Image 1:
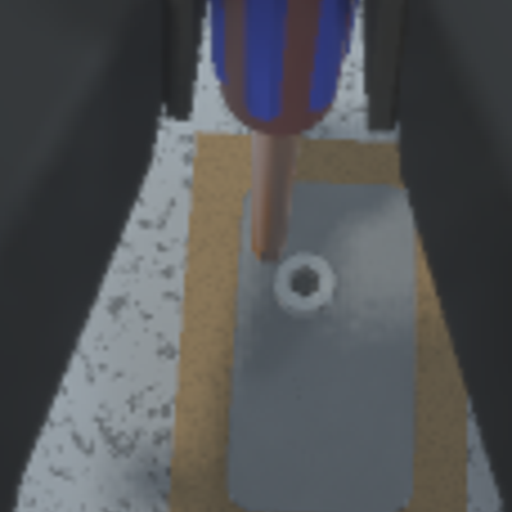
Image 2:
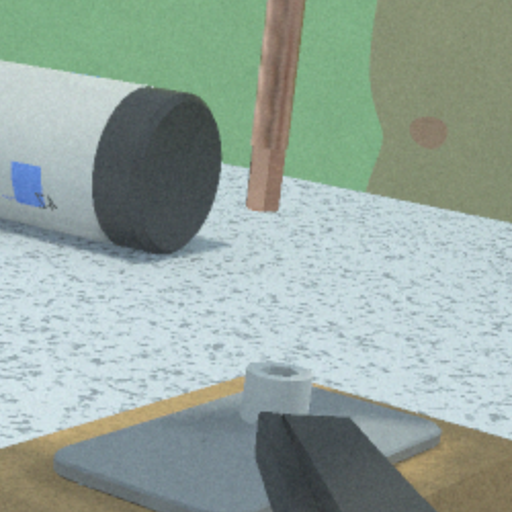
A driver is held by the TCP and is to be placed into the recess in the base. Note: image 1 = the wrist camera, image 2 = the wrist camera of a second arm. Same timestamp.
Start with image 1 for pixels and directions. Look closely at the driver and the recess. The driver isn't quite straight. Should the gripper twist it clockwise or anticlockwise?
anticlockwise
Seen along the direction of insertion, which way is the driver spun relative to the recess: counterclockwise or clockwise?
It's spun clockwise.
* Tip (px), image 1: (268, 248)
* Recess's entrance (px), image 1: (305, 281)
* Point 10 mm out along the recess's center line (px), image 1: (307, 270)
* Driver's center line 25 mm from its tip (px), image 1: (271, 209)
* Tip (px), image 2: (261, 209)
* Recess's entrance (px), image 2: (279, 371)
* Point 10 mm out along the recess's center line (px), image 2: (287, 311)
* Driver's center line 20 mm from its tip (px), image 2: (276, 81)
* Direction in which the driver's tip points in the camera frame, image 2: [-0.09, 0.94, 0.32]
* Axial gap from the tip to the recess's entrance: 25.1 mm
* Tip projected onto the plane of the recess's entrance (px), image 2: (243, 360)
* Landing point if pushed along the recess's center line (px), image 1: (266, 279)
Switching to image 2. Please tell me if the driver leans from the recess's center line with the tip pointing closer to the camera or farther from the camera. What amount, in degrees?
0 degrees
